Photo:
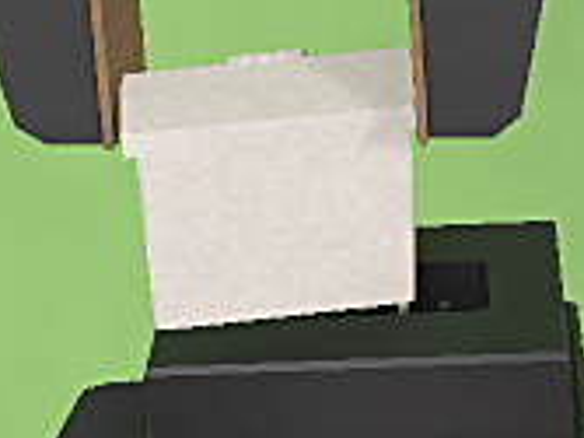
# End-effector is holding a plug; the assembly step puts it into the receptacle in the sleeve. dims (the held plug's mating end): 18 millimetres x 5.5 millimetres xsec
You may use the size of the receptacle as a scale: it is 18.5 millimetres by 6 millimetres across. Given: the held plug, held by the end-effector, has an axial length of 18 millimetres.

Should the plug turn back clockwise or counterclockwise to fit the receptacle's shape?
clockwise

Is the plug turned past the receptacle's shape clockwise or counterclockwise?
counterclockwise

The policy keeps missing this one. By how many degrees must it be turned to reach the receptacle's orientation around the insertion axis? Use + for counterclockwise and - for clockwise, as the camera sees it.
-9°

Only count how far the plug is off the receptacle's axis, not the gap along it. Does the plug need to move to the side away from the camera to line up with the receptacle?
Yes

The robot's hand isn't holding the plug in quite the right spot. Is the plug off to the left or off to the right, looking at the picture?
It's off to the left.

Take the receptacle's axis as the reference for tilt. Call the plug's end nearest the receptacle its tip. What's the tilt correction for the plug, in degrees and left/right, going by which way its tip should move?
2° right

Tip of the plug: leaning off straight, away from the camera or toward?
Away

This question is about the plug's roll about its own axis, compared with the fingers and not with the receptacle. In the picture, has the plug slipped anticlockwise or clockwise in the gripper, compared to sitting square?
anticlockwise

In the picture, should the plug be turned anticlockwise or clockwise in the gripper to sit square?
clockwise

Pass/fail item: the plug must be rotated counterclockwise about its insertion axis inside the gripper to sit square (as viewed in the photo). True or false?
False
